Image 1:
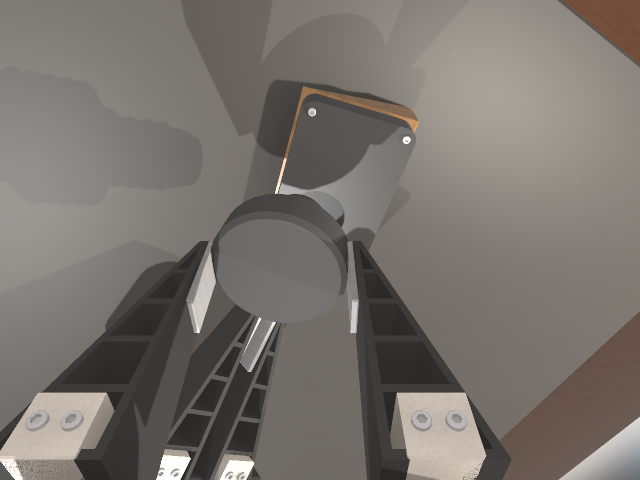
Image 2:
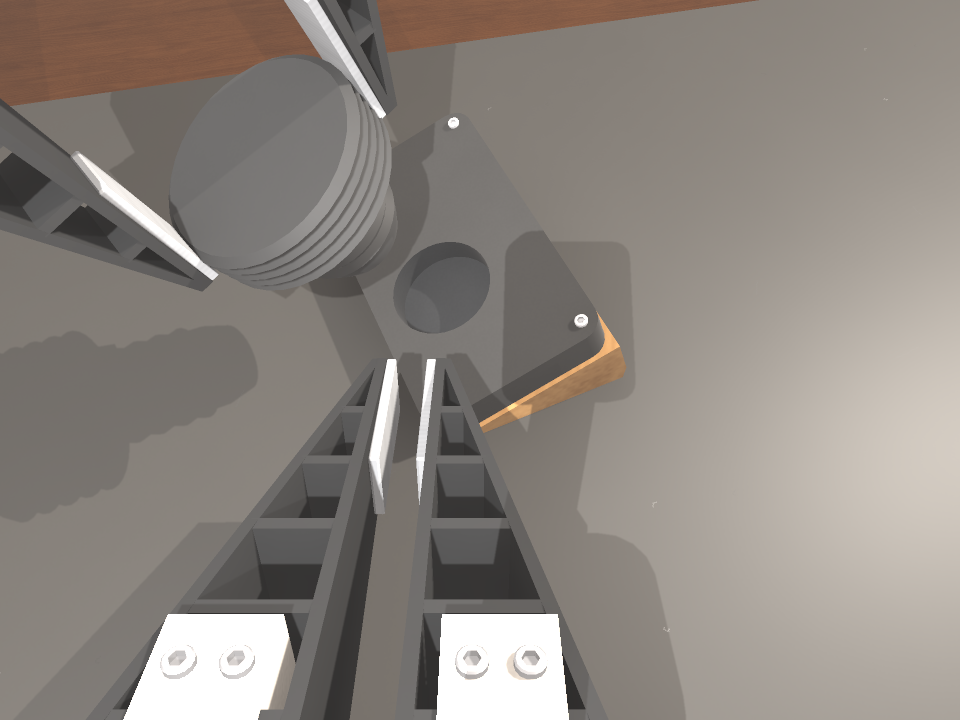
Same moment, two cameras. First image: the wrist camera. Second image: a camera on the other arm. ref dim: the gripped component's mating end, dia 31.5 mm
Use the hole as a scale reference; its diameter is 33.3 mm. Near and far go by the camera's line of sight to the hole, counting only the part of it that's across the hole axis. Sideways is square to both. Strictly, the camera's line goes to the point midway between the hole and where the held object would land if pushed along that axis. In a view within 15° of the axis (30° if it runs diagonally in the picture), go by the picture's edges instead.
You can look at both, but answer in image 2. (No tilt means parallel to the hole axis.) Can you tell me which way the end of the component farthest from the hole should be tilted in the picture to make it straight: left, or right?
Right

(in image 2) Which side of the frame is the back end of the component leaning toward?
Left

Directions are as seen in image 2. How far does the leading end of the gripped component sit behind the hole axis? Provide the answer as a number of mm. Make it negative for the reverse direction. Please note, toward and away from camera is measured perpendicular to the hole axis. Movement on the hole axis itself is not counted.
14.3

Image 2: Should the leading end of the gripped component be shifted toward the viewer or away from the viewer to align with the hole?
toward

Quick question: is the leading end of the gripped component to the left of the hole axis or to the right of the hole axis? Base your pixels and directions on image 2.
left

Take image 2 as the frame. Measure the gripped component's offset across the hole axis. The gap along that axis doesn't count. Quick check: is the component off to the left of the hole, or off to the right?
It's off to the left.
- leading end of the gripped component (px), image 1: x=298, y=217
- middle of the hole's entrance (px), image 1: x=315, y=216
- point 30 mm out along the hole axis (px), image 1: x=315, y=246
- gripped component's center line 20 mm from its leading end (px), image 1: x=290, y=239
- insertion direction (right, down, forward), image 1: [0.00, -0.56, 0.83]
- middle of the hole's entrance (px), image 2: x=440, y=286
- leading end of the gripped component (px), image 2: x=359, y=234
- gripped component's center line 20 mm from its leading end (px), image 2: x=319, y=204
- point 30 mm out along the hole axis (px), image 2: x=404, y=237
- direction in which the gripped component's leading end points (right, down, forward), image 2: [0.40, 0.26, 0.88]
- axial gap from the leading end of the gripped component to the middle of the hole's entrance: 26.8 mm
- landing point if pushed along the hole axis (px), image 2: x=394, y=277
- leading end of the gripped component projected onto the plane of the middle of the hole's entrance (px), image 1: x=300, y=192

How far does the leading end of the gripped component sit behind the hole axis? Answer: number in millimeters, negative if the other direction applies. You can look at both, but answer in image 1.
-15.0
